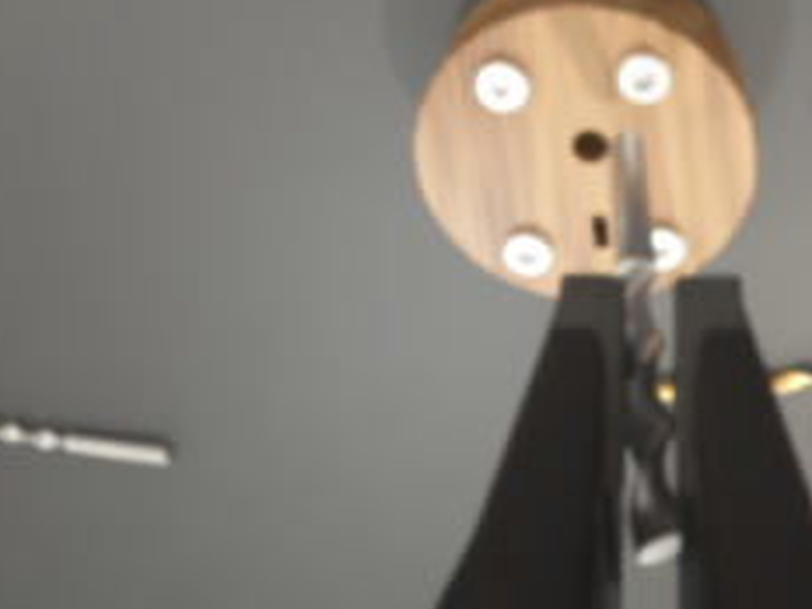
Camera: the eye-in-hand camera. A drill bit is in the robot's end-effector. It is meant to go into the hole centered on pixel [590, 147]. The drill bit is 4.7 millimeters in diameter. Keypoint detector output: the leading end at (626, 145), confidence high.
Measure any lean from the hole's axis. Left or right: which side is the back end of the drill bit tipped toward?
Right
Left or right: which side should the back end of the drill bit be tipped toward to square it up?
Left
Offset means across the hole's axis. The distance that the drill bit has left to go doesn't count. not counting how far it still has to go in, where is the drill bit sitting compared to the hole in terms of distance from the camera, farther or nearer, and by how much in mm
nearer, 4 mm
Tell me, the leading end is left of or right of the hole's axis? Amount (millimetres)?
right, 5 mm
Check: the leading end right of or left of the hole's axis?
right
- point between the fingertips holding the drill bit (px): (650, 344)
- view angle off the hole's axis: 29 degrees
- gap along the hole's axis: 6 mm
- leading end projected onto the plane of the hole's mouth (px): (627, 123)
